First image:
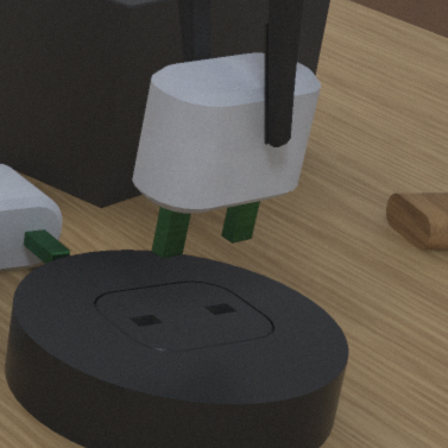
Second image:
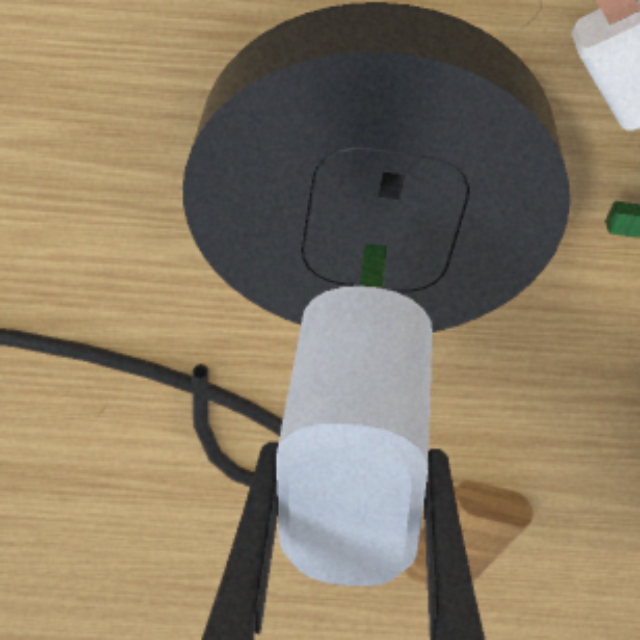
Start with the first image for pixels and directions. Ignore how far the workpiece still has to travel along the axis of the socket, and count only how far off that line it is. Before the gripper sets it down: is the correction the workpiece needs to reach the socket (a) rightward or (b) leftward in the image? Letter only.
b
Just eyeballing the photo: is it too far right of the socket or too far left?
It's too far right.
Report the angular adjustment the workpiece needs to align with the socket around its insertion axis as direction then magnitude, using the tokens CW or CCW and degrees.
CW 7
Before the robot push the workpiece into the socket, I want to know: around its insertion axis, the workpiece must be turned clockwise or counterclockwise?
Clockwise
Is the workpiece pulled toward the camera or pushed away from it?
pulled
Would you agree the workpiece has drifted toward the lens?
Yes
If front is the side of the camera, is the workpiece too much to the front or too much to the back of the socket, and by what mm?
Too much to the front, 0.8 mm.
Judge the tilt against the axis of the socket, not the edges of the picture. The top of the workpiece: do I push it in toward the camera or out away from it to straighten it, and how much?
Out away from the camera, 3 degrees
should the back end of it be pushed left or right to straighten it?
left
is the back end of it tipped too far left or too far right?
right
